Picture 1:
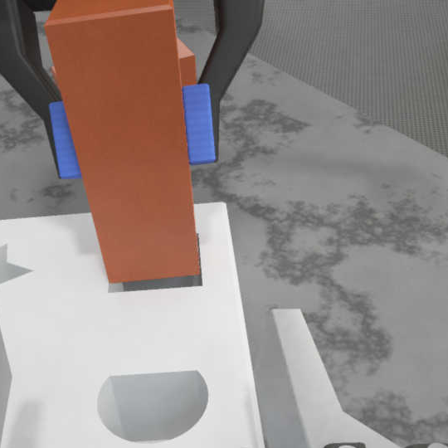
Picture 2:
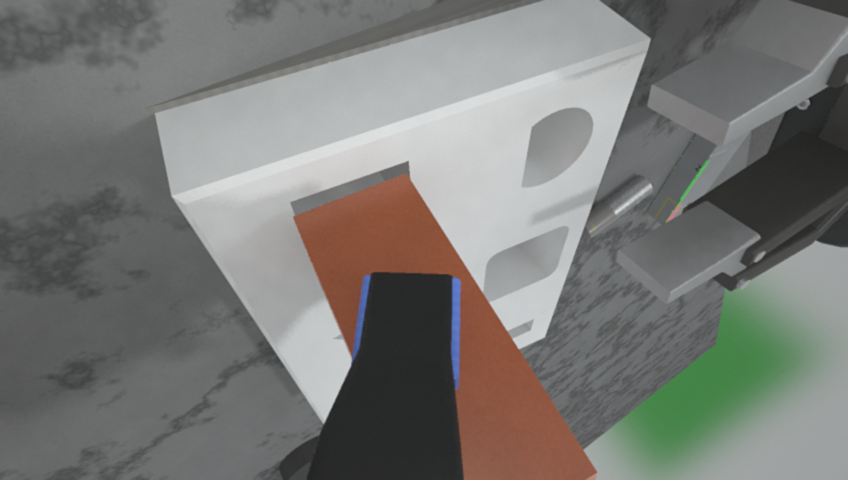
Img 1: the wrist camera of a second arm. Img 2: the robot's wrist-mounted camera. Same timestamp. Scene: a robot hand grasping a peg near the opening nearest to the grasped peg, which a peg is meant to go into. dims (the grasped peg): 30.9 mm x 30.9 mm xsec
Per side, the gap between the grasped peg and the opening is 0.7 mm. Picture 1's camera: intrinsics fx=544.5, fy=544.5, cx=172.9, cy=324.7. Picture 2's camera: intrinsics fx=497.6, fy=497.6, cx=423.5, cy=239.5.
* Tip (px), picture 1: [154, 253]
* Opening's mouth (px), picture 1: [155, 261]
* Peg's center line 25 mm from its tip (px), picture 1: [144, 191]
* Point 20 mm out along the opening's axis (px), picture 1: [149, 212]
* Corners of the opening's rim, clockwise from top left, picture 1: [114, 239], [198, 233], [202, 286], [107, 293]
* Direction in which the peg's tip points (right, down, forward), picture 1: [0.11, 0.72, 0.69]
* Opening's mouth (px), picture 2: [359, 220]
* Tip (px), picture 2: [358, 228]
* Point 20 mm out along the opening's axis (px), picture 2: [386, 274]
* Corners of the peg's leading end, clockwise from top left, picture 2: [295, 215], [402, 174], [408, 238], [319, 275]
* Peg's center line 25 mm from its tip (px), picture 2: [395, 299]
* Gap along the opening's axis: 2.5 mm
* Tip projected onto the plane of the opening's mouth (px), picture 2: [355, 222]
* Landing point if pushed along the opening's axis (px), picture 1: [155, 259]
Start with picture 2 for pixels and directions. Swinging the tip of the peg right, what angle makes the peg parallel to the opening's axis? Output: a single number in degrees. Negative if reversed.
1.1
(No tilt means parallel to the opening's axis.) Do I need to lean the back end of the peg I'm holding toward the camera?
Yes.
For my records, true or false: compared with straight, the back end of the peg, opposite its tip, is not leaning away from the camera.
False
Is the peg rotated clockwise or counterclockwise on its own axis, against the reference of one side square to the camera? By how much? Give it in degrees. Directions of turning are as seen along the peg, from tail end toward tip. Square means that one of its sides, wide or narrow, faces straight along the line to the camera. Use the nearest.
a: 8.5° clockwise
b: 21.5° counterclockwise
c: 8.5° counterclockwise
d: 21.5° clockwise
a
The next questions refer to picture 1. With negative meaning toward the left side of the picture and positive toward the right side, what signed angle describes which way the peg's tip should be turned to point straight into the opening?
-1.7°
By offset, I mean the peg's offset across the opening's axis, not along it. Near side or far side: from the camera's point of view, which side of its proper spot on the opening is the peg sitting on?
Far side
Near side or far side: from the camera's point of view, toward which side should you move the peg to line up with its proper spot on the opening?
Near side
